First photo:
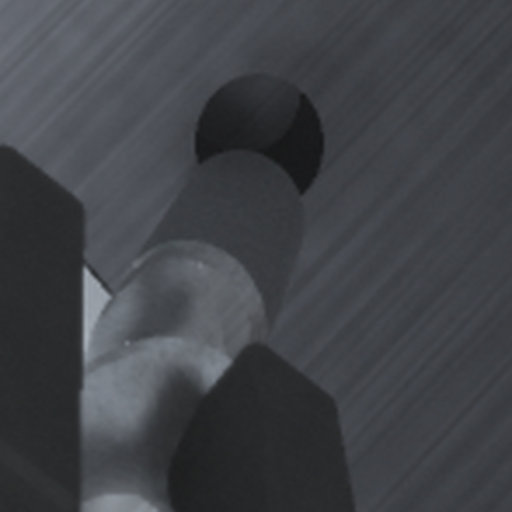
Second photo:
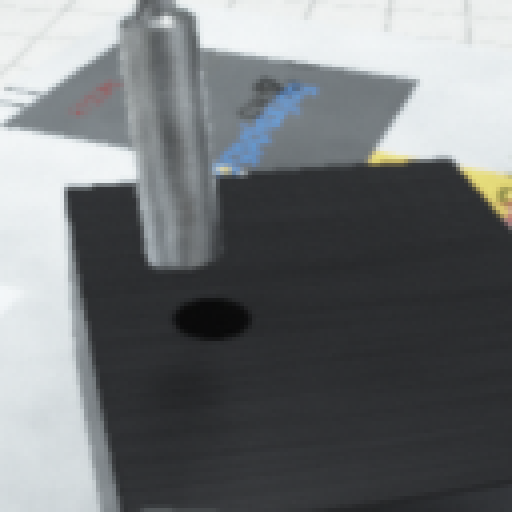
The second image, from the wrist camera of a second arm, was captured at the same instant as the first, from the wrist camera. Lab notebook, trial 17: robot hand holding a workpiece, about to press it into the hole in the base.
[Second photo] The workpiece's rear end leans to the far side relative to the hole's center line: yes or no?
yes

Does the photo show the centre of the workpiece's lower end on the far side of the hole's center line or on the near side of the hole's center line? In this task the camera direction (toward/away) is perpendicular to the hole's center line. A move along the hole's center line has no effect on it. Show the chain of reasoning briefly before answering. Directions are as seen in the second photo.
The second photo: leading end at (186, 261), hole at (212, 318)
The first photo: leading end at (242, 216), hole at (259, 142)
Let g be the gap along the axis, d the offset away from the second photo's camera, and s the offset to the right in the second photo
s ≈ -3.8 mm
In the second photo it looks 8.2 mm out along the axis: 0.83 g + 0.56 d + 0.01 s = 8.2
In the first photo it looks 4.9 mm out along the axis: 0.25 g - 0.94 d - 0.23 s = 4.9
Solving: g = 10.9 mm, d = -1.4 mm
Answer: near side

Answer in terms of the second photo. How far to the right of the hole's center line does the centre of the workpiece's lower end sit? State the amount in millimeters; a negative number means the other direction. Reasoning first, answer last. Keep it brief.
Leading end at (186, 261), hole at (212, 318)
Gap along the axis ≈ 10.9 mm
Pushed straight in, it lands at (186, 323)
Its miss has a component of 25.4 px left
Scale that way ≈ 6.75 px/mm
Offset = 25.4 / 6.75 = 3.8 mm
Answer: -3.8

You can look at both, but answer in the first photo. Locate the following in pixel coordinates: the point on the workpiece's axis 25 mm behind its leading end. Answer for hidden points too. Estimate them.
(206, 290)

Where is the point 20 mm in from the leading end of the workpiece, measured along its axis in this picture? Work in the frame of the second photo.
(169, 127)

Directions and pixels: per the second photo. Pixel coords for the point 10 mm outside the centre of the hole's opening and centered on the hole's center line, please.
(212, 261)

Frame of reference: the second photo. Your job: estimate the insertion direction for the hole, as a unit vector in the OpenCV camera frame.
[-0.04, 0.89, 0.46]

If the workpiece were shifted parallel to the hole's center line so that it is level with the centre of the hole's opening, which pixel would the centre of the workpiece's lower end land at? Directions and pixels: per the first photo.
(233, 180)
